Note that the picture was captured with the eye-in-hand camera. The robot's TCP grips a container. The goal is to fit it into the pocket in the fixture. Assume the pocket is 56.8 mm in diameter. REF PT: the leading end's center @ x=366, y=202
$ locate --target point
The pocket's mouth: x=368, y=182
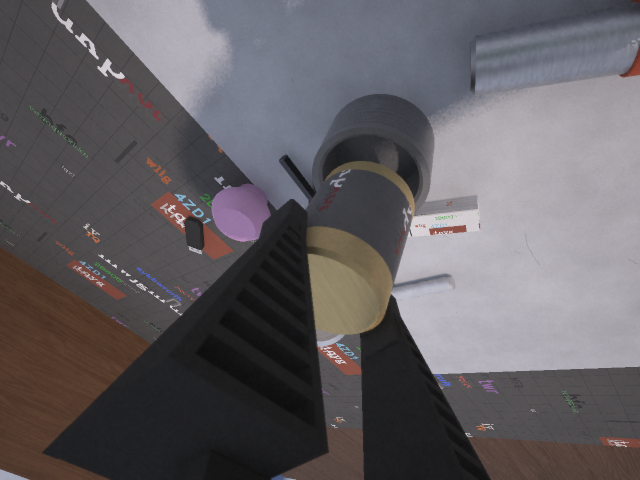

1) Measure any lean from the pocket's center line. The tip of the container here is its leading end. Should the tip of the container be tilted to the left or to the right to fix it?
The tip should be tilted to the left.
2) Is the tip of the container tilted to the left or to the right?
The tip is tilted to the right.
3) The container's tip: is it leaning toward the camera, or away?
away
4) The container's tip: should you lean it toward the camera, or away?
toward
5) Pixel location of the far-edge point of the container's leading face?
x=357, y=233
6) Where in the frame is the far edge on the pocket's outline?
x=358, y=216
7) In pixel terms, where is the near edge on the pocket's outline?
x=380, y=139
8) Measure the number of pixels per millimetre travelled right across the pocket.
1.7
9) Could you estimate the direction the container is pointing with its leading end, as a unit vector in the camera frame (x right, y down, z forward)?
[0.36, -0.64, 0.68]
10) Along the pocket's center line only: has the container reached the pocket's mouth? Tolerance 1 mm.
No
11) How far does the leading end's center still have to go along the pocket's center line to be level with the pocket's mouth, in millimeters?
16.8 mm
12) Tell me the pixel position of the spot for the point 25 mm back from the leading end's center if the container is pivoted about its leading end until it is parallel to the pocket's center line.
x=358, y=233
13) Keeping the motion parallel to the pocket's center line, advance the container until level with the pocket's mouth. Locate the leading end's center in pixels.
x=372, y=184
